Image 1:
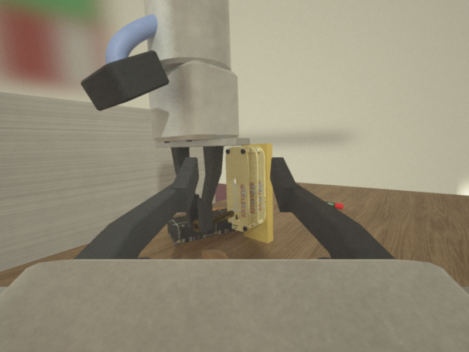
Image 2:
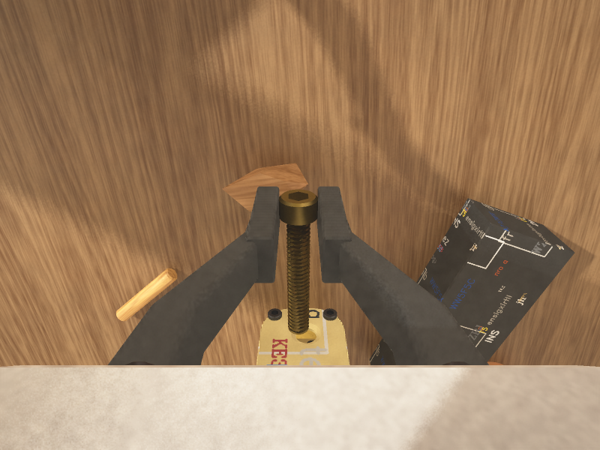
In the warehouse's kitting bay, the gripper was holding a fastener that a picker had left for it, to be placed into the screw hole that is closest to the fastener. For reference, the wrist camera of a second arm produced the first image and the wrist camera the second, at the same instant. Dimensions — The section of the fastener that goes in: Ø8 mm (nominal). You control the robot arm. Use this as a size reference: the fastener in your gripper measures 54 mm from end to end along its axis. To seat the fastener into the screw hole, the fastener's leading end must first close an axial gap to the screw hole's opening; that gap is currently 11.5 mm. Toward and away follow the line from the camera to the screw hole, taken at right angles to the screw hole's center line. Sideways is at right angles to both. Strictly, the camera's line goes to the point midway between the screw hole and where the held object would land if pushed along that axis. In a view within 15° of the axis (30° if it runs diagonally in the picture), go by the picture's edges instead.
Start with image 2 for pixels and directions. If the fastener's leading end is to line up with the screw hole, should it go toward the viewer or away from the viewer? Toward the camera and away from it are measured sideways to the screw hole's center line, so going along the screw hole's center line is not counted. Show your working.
Image 2: tip at (298, 327), screw hole at (306, 333)
Image 1: tip at (232, 213), screw hole at (236, 218)
Let g be the gap along the axis, d the offset away from image 2's camera, and s the offset to the right in image 2
s ≈ -3.0 mm
In image 2 it looks 1.9 mm out along the axis: 0.73 g + 0.69 d + 0.01 s = 1.9
In image 1 it looks -6.9 mm across the axis (down is positive): 0.89 d - 0.46 s = -6.9
Solving: g = 11.4 mm, d = -9.3 mm
Answer: away
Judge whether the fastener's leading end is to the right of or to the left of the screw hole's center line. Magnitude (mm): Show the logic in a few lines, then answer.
Tip at (298, 327), screw hole at (306, 333)
Gap along the axis ≈ 11.5 mm
Pushed straight in, it lands at (298, 350)
Its miss has a component of 7.6 px to the left
Scale that way ≈ 2.51 px/mm
Offset = 7.6 / 2.51 = 3.0 mm
Answer: left, 3.0 mm
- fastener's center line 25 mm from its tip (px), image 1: (216, 218)
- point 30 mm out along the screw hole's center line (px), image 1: (219, 224)
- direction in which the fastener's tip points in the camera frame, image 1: [0.66, -0.12, 0.74]
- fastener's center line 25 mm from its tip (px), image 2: (298, 272)
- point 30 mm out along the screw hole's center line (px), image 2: (306, 272)
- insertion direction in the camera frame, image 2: [0.00, 0.89, 0.46]
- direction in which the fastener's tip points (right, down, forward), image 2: [0.00, 0.89, 0.46]
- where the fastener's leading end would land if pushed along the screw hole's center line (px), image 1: (238, 211)
